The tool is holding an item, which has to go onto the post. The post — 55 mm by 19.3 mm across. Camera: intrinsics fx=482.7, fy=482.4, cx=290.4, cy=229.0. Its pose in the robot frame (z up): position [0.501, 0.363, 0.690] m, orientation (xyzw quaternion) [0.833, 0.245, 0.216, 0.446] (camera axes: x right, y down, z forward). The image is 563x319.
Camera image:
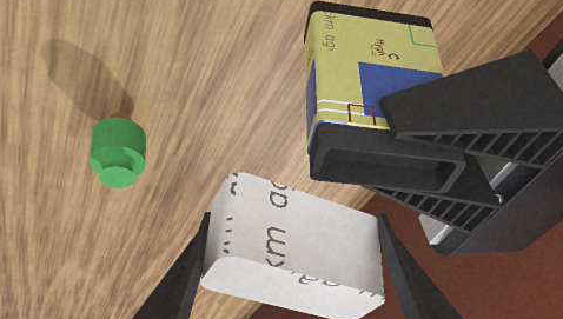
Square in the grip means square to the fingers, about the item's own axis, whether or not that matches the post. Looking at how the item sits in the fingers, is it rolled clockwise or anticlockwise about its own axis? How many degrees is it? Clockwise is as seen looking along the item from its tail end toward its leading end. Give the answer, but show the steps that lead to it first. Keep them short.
Across its leading end, its midline runs from (219,188) to (365,234)
Square in the fingers, that would run from (215,210) to (378,215)
So it's rolled about 26° clockwise
Answer: 26° clockwise
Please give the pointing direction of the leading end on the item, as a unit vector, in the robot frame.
[0.16, 0.07, -0.98]
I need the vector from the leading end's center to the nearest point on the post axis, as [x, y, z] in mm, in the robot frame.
[19.5, 28.5, 4.3]
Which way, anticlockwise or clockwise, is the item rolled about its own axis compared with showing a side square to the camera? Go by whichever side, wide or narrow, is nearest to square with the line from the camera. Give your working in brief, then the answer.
Across its leading end, its midline runs from (219,188) to (365,234)
Square to the camera, that would run from (215,210) to (378,215)
So it's rolled about 26° clockwise
Answer: Clockwise
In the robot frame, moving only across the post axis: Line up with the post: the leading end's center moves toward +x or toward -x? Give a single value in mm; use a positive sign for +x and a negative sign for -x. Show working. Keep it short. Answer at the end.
Move to the right ≈ 34.2 mm, along [0.70, 0.70, 0.14]
Move further from the camera ≈ -6.4 mm, along [0.70, -0.71, 0.06]
x: 34.2 × 0.7 + -6.4 × 0.7 = 19.5 mm
Answer: 19.5
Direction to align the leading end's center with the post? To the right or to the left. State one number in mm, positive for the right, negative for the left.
34.2
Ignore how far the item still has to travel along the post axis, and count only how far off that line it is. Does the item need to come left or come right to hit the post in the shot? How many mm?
Right, 34.2 mm
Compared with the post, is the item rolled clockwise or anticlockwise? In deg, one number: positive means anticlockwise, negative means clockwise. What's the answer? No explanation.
-17
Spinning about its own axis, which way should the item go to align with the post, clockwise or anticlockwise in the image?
It should go anticlockwise.
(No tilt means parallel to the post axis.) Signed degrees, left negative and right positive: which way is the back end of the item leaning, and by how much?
-2°
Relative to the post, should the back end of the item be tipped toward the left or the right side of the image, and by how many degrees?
Toward the right side, 2 degrees
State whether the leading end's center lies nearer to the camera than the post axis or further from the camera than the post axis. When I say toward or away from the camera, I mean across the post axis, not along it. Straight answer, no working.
Further
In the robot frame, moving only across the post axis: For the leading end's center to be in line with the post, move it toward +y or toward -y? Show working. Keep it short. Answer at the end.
Move to the right ≈ 34.2 mm, along [0.70, 0.70, 0.14]
Move further from the camera ≈ -6.4 mm, along [0.70, -0.71, 0.06]
y: 34.2 × 0.7 + -6.4 × -0.71 = 28.5 mm
Answer: +y
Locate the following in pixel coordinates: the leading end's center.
(296,212)
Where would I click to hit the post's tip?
(386,171)
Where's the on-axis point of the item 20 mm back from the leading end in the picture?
(295,259)
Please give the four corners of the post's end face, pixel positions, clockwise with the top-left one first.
(319,144), (468,162), (445,194), (308,179)
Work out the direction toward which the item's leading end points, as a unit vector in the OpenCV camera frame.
[0.03, -0.83, 0.55]
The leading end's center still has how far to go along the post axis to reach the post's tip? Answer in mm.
11.2 mm
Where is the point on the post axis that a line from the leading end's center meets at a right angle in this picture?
(390,195)
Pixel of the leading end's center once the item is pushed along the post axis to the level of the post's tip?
(296,189)
